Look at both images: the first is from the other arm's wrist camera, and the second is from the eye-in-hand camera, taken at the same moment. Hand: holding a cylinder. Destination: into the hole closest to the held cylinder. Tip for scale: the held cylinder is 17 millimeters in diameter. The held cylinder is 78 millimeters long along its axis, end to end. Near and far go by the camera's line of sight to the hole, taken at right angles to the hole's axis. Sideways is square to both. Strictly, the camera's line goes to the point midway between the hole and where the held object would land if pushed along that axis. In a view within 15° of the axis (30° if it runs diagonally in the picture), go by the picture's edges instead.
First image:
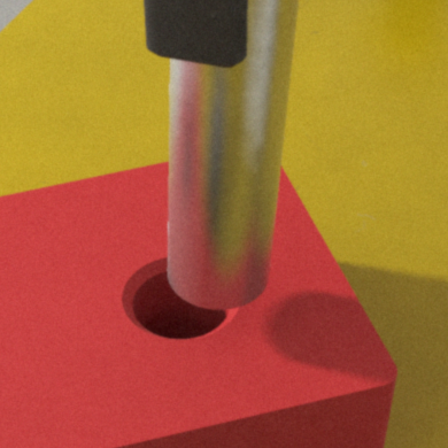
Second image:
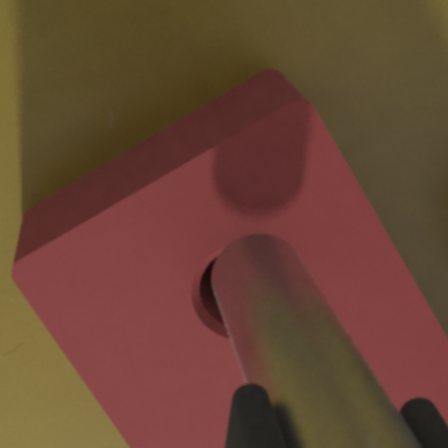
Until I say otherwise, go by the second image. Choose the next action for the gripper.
Swing the cylinder's back end 2° away from the camera, pivoting on its tip. Move the cylinder 3.2 mm left and 6.0 mm away from the camera. Then push it straight in.
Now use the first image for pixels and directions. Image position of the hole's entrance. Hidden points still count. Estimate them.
[181, 296]
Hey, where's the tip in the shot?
[218, 272]
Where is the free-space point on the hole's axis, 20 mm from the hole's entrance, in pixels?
[178, 209]
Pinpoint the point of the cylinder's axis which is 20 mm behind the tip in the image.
[223, 181]
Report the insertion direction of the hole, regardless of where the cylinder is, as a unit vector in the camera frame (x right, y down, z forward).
[0.08, 0.69, 0.72]
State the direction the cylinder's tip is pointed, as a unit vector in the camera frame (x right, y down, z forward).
[0.05, 0.68, 0.73]
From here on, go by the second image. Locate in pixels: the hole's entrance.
[244, 292]
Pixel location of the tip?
[257, 277]
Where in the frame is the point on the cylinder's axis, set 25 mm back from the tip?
[287, 338]
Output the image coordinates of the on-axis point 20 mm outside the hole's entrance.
[263, 342]
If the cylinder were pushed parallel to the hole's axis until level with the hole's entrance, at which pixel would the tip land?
[250, 259]
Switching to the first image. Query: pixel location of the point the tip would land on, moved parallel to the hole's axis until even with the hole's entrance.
[217, 306]
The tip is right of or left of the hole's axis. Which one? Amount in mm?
6.3 mm right
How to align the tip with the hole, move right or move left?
left
